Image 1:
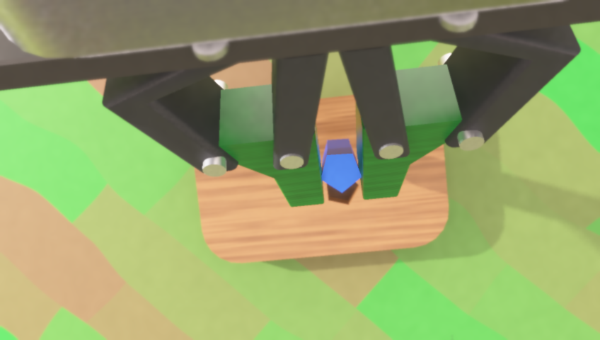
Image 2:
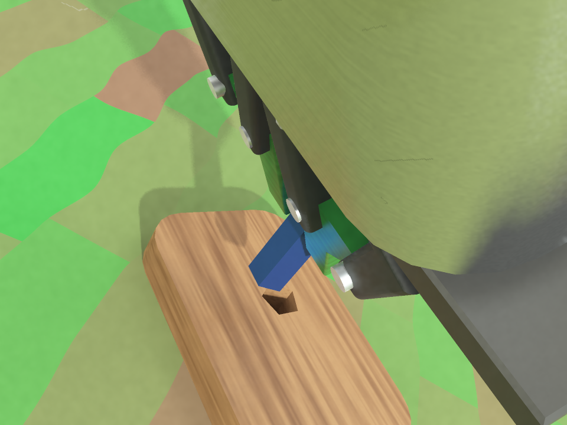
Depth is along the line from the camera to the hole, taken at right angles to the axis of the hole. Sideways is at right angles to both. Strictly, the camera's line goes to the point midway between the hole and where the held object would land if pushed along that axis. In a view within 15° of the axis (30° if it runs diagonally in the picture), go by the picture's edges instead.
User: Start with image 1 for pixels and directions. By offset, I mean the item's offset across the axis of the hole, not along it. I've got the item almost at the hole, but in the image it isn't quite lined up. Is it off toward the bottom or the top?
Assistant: top
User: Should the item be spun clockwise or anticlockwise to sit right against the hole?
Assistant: anticlockwise
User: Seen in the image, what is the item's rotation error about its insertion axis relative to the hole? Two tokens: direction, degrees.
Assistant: clockwise 20
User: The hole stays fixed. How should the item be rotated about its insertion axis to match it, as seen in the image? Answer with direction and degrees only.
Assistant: counterclockwise 20 degrees
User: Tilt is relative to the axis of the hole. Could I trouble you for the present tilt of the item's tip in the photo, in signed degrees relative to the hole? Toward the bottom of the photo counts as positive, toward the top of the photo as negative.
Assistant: -5°
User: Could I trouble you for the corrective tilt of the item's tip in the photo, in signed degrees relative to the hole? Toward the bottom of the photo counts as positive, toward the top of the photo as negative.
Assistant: +5°
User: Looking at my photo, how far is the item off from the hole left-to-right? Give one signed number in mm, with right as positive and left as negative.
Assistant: -1 mm
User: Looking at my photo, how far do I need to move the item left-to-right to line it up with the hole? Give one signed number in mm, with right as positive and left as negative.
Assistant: +1 mm
